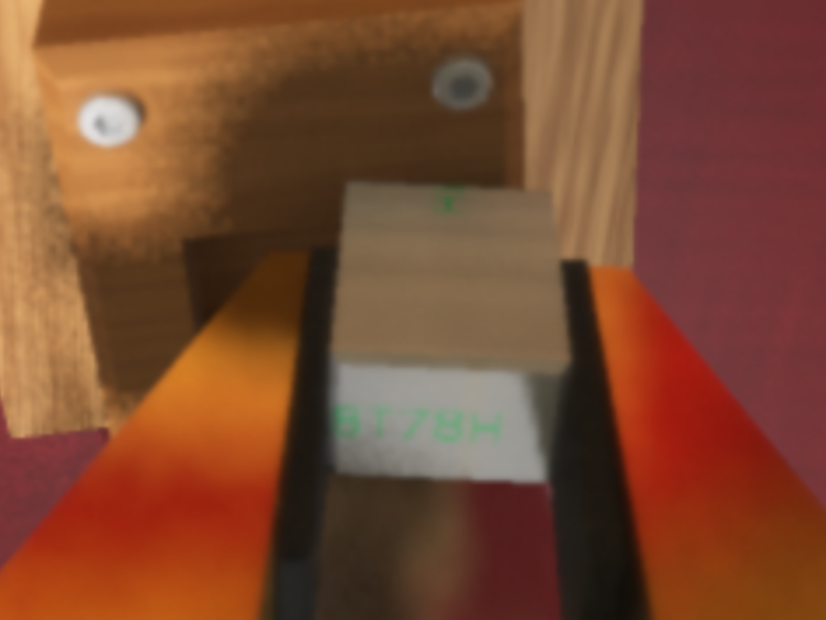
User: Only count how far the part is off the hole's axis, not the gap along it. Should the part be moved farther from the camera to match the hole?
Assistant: Yes
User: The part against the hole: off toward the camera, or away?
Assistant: toward the camera
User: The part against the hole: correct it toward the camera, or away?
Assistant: away
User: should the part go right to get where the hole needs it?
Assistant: no
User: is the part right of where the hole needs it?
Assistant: yes
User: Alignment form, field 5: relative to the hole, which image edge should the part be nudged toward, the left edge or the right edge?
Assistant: Left edge
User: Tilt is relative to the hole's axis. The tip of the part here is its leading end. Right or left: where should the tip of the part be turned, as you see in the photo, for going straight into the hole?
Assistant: left
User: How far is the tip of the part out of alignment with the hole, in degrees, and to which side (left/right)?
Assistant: 7 degrees, right
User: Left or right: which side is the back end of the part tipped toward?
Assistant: Left
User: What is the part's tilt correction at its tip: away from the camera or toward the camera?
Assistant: The tip needs 3° toward the camera.
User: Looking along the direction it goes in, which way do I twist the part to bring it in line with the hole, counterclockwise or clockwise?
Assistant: Twist it 5° counterclockwise.
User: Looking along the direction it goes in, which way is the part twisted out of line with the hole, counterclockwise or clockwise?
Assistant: It's twisted 5° clockwise out of line.
